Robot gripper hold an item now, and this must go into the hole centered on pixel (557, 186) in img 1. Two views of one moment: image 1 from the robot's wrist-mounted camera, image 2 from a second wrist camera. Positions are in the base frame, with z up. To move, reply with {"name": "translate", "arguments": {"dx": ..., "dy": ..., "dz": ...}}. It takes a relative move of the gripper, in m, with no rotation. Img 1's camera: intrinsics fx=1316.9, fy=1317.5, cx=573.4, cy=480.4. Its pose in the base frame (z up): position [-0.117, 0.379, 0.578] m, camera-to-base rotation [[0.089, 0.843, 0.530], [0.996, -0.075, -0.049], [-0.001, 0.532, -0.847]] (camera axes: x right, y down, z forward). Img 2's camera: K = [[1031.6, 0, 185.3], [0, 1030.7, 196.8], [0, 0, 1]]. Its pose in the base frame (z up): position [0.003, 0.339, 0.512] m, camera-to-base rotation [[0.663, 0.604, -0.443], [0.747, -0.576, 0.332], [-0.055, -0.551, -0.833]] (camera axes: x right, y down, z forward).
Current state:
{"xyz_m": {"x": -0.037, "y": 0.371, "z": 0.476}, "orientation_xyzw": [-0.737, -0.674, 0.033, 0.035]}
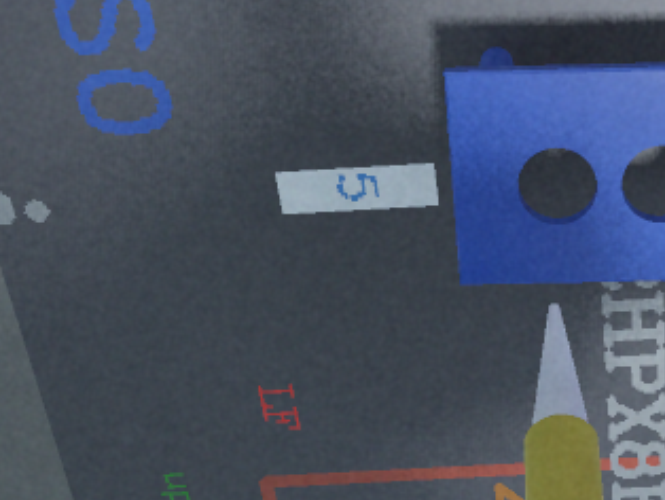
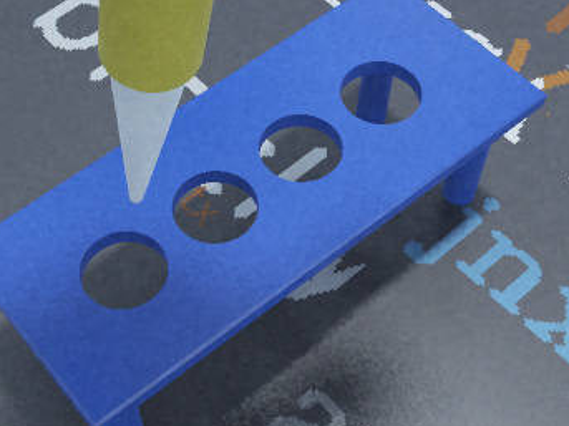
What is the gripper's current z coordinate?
0.476

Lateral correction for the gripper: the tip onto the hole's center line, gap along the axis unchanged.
{"name": "translate", "arguments": {"dx": -0.007, "dy": 0.001, "dz": 0.000}}

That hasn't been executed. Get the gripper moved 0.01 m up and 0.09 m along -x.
{"name": "translate", "arguments": {"dx": -0.090, "dy": 0.000, "dz": 0.010}}

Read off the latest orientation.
[-0.737, -0.674, 0.033, 0.035]
